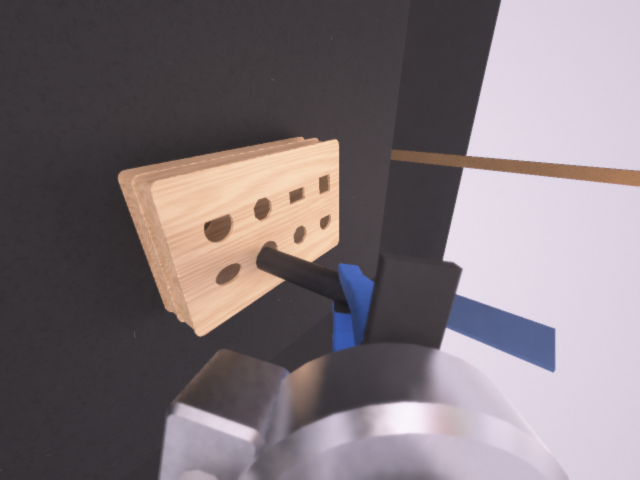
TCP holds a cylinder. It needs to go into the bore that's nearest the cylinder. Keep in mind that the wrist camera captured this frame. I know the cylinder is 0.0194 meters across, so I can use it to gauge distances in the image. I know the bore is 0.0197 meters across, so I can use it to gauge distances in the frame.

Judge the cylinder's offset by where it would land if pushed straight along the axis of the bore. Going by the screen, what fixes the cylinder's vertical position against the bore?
Bring it higher

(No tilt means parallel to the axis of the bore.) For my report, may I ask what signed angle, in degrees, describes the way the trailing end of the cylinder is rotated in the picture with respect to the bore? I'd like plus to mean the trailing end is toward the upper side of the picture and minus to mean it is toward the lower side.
+2°

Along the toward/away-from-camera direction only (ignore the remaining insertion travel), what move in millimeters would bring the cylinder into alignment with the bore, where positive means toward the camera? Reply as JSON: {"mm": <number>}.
{"mm": -2.4}

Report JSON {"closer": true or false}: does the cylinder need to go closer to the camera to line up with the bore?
{"closer": false}

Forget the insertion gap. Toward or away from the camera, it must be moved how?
Away from the camera

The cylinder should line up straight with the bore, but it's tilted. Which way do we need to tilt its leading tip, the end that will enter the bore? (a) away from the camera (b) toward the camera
a
